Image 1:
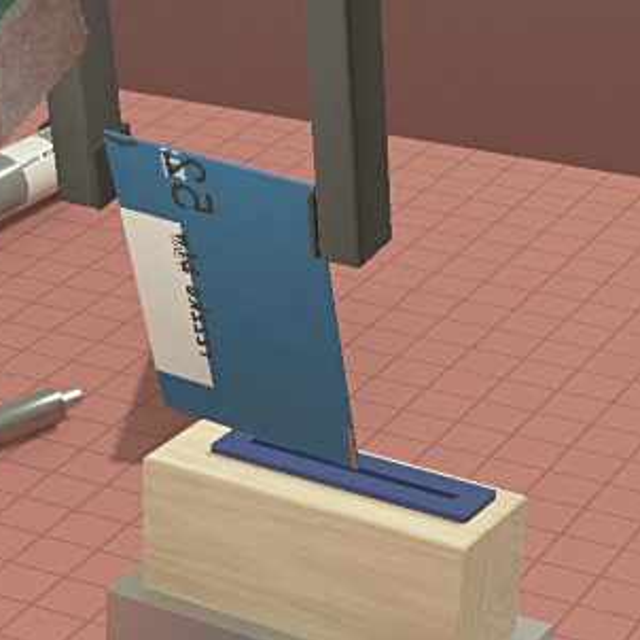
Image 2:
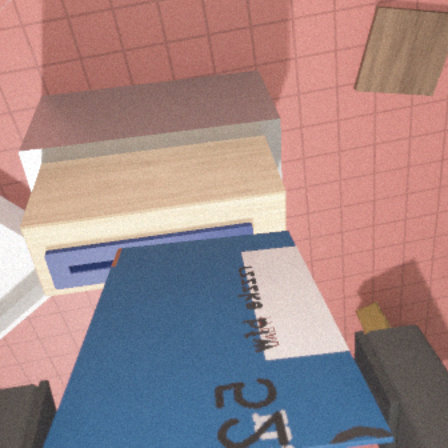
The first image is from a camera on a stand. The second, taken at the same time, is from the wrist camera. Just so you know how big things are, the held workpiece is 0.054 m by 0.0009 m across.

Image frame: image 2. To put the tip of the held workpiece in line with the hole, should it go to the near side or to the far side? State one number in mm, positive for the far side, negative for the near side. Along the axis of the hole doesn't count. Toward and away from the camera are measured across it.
14.0

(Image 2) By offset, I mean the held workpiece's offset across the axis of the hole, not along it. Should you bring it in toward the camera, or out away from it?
Out away from it

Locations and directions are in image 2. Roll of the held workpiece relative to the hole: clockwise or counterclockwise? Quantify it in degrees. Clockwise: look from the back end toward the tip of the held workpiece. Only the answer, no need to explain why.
1° clockwise

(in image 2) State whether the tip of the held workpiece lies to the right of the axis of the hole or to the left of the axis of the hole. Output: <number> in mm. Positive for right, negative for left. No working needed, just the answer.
16.9

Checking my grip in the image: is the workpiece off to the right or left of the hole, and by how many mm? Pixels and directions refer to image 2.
Right, 16.9 mm

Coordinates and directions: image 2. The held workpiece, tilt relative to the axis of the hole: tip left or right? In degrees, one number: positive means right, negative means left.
3

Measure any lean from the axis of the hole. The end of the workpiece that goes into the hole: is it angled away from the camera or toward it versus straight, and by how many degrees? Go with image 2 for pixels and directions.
Away from the camera, 21°

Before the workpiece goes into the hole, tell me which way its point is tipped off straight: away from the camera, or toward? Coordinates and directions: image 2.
Away
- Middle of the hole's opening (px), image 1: (350, 467)
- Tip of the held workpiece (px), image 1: (260, 437)
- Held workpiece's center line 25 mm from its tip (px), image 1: (245, 361)
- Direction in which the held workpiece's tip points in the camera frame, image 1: [0.21, 0.66, 0.72]
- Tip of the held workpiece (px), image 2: (203, 240)
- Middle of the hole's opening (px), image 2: (153, 258)
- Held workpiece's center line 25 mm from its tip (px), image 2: (205, 276)
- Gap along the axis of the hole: 8.5 mm
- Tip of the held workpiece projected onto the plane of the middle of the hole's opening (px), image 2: (201, 222)
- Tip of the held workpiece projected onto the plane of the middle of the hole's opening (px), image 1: (259, 468)

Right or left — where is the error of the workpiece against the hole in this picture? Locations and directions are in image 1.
Left
